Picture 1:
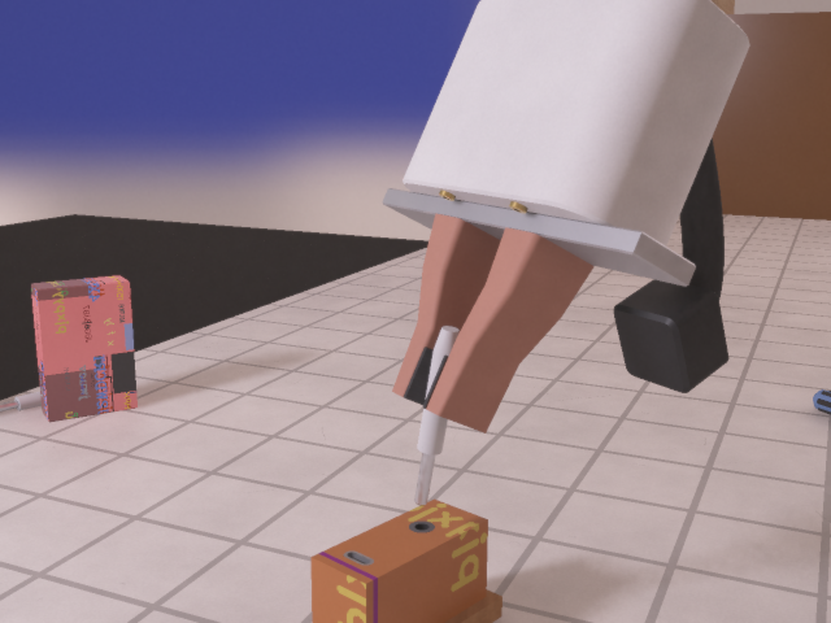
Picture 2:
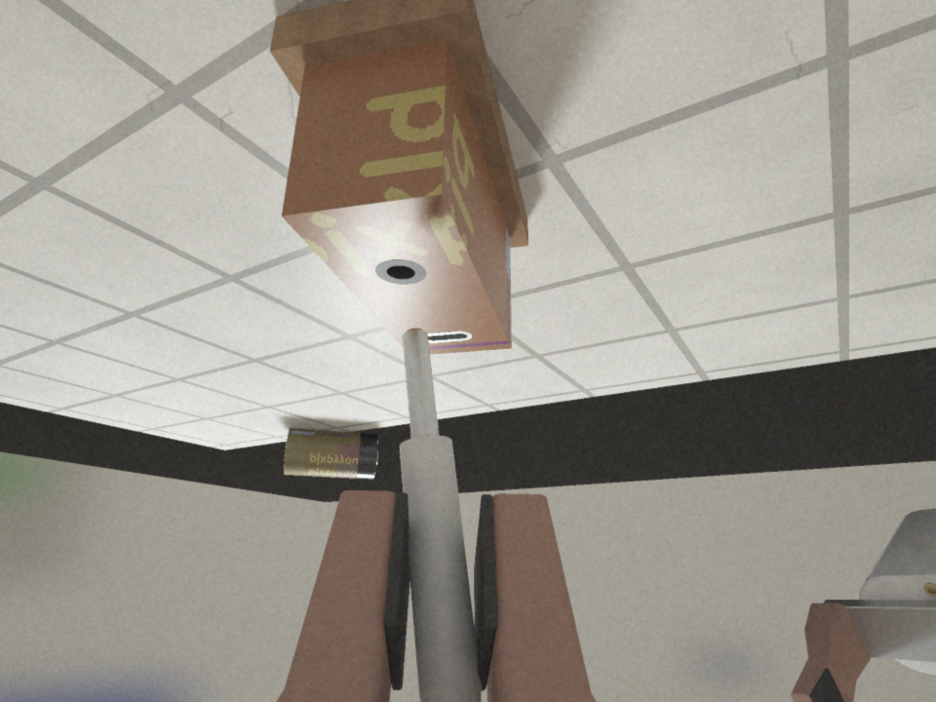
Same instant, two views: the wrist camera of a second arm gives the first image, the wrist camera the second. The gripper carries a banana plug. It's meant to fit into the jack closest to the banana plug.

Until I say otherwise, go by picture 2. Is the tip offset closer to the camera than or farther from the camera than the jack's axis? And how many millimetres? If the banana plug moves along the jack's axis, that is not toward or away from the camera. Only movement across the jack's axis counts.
2.0 mm farther
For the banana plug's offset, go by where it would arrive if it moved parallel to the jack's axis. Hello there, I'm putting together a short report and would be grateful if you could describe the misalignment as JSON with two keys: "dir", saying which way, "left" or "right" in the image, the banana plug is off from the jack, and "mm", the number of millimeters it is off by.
{"dir": "right", "mm": 2.7}
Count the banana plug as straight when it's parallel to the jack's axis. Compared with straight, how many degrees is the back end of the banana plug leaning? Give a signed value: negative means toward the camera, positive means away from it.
-5.4°
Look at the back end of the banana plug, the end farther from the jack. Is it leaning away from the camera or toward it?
Toward it
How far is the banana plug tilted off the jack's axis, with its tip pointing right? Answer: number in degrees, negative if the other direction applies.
-7.6
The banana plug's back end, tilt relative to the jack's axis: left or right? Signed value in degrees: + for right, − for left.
+7.6
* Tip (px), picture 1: (420, 503)
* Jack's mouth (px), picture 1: (421, 526)
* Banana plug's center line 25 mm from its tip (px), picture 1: (433, 427)
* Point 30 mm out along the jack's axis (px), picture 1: (422, 433)
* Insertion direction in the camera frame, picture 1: [-0.01, 0.97, 0.23]
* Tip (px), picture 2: (414, 332)
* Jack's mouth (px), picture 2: (400, 272)
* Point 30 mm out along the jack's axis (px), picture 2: (388, 463)
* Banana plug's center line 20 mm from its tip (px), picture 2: (427, 457)
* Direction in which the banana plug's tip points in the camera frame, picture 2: [-0.13, -0.89, 0.43]
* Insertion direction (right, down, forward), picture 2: [0.01, -0.93, 0.36]
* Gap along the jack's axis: 9.3 mm
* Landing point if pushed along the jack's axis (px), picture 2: (417, 279)
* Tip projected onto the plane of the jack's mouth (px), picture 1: (420, 531)
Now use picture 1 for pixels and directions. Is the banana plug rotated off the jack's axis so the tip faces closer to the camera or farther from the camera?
Farther
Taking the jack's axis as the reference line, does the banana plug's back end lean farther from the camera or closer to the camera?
Closer
